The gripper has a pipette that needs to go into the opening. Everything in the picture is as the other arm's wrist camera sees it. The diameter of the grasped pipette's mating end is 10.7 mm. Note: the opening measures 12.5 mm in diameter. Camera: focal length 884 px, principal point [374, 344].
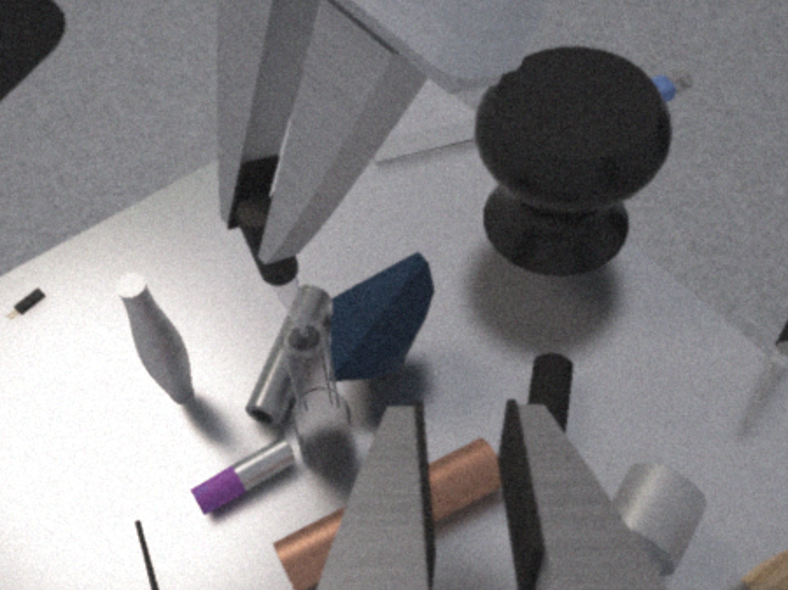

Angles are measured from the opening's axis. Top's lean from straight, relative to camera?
8° toward the camera.
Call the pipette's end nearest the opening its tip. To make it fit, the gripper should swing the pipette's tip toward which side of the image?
Left
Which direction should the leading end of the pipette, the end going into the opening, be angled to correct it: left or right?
left
